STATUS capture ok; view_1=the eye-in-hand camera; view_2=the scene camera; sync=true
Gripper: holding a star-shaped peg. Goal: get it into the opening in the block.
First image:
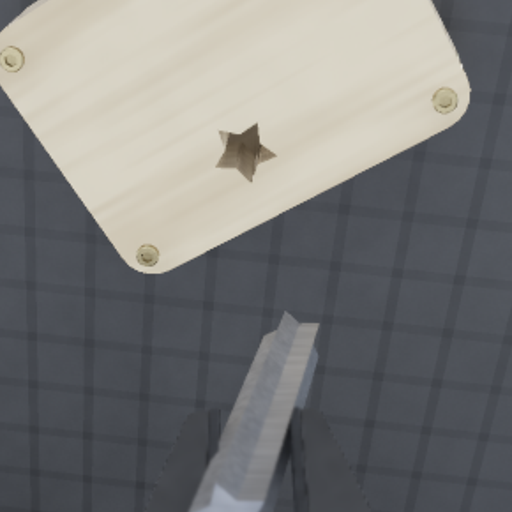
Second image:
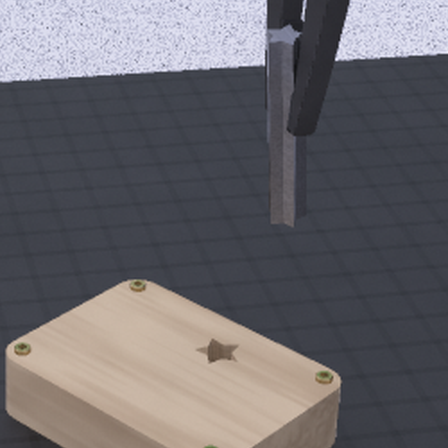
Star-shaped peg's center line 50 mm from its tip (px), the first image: [244, 478]
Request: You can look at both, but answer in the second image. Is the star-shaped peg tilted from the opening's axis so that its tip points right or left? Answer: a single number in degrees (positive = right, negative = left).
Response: 4
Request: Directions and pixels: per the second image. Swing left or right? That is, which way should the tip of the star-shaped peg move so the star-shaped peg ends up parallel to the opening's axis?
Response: Left
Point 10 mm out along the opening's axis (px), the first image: [239, 170]
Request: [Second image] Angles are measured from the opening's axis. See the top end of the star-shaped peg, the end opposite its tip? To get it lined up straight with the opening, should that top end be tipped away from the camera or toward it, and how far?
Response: Away from the camera, 9 degrees.
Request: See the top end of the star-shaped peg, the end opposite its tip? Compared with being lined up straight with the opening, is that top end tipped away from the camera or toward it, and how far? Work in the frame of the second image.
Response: Toward the camera, 9 degrees.
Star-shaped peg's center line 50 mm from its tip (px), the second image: [285, 68]
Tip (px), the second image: [286, 216]
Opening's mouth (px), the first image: [243, 152]
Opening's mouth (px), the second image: [218, 351]
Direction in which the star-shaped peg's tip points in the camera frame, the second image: [0.07, 0.80, 0.59]
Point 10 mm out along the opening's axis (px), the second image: [220, 321]
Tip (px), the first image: [294, 338]
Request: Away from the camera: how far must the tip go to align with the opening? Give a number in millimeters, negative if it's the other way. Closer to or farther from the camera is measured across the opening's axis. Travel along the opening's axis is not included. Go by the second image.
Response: -19.9
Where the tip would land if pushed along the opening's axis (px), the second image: [277, 319]
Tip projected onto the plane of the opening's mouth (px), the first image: [299, 255]
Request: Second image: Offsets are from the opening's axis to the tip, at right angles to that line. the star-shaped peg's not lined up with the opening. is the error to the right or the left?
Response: to the right
